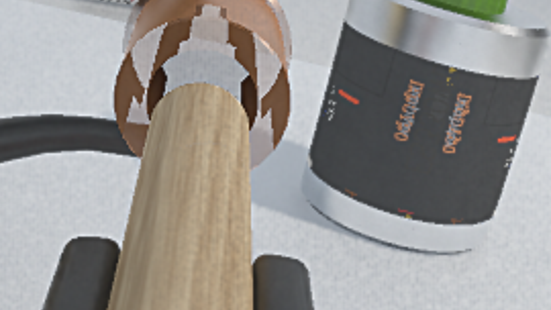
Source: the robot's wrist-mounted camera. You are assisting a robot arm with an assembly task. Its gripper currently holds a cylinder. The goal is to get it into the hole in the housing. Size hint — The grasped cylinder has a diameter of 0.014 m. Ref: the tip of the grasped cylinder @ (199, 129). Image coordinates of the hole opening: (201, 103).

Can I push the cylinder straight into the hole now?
Yes. It's lined up and straight, so push it straight in.
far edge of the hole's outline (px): (196, 155)
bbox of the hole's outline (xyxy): [145, 49, 258, 155]
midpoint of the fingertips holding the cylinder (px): (186, 261)
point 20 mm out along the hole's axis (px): (196, 154)
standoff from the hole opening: 11.3 mm
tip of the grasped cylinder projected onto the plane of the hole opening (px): (202, 102)
